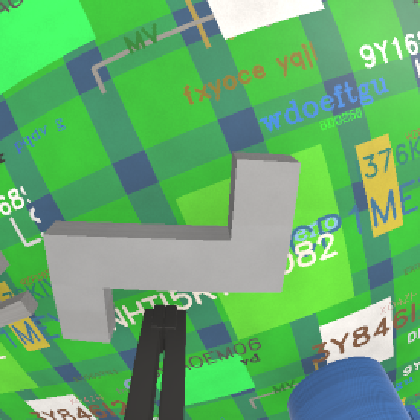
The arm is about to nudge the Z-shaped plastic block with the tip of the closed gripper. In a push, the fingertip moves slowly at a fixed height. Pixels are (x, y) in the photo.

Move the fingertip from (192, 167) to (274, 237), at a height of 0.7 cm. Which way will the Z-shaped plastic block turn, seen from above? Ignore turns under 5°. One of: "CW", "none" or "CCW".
CW
